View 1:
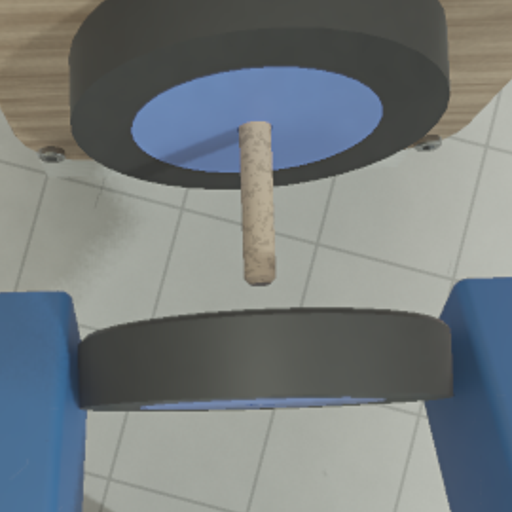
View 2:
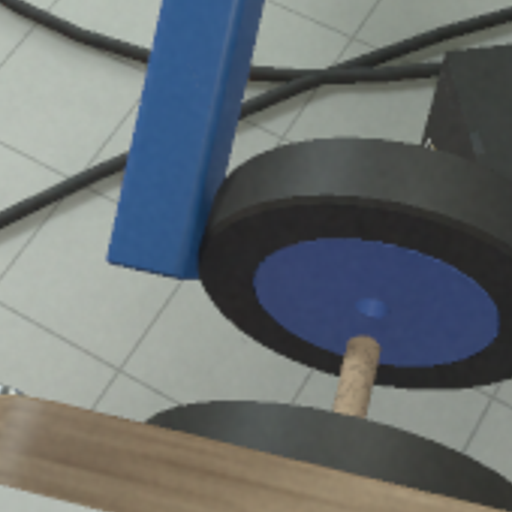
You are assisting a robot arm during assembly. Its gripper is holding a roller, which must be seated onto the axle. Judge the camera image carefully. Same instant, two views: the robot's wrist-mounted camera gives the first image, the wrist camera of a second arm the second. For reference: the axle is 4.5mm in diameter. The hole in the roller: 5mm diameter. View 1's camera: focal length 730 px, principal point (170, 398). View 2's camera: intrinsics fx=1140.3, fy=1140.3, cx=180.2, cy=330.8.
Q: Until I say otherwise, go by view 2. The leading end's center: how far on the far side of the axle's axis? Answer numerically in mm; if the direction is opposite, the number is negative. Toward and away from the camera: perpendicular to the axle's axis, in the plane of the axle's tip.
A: 3.5

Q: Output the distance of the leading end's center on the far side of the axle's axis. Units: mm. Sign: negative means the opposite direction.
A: 3.5
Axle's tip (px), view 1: (260, 284)
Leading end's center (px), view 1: (258, 337)
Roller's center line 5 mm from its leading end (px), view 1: (259, 371)
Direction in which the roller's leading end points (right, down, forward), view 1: [-0.03, -1.00, 0.05]
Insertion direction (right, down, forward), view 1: [-0.03, -1.00, 0.05]
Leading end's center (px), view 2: (373, 308)
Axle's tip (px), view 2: (365, 340)
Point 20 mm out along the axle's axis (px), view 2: (392, 218)
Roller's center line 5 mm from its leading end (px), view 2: (379, 278)
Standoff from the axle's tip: 7.0 mm
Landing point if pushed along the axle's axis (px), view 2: (363, 351)
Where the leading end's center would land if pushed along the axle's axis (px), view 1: (256, 289)
